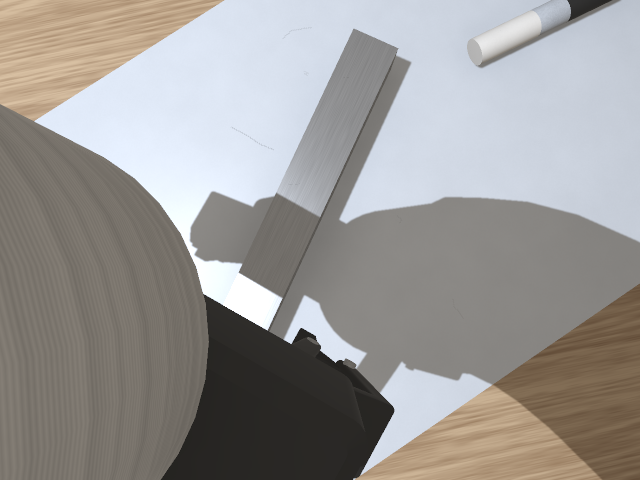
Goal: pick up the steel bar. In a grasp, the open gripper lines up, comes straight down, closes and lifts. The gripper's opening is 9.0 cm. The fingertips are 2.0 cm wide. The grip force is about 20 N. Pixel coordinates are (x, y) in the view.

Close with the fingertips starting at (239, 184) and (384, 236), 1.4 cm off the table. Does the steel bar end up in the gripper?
Yes
